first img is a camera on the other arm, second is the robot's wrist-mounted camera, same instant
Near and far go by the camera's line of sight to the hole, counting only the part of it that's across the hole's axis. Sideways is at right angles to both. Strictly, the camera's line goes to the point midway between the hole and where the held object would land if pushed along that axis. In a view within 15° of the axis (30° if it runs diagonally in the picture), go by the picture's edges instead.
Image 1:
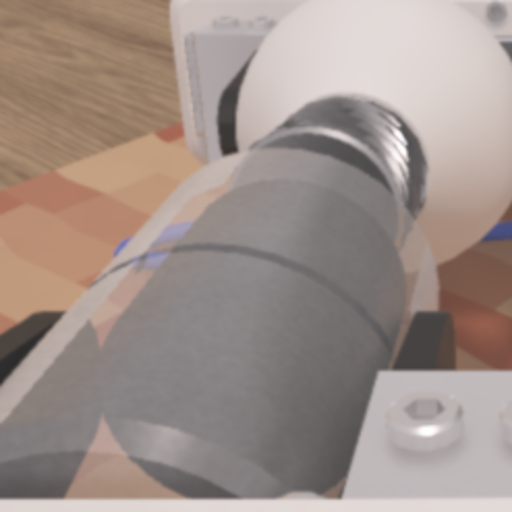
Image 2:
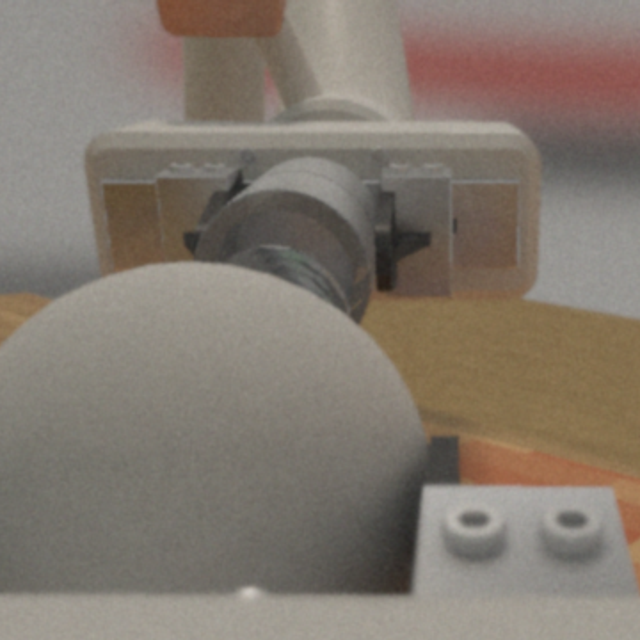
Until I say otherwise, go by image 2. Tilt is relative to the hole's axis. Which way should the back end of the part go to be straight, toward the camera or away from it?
Toward the camera, by 6°.
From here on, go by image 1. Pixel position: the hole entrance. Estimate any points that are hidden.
(294, 285)
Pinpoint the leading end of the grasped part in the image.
(314, 215)
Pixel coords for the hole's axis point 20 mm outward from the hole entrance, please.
(326, 221)
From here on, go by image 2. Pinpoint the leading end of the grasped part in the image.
(278, 313)
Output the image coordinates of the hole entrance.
(283, 279)
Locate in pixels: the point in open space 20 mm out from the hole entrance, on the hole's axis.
(267, 305)
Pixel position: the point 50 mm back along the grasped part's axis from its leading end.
(218, 459)
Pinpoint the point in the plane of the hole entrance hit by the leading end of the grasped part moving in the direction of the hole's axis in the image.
(295, 282)
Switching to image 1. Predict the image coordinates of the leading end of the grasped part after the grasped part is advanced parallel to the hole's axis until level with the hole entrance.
(275, 289)
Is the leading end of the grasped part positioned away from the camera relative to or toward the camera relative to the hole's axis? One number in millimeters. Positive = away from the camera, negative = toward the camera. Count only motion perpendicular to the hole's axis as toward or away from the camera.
1.7
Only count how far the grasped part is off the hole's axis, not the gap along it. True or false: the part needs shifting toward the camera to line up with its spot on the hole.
True
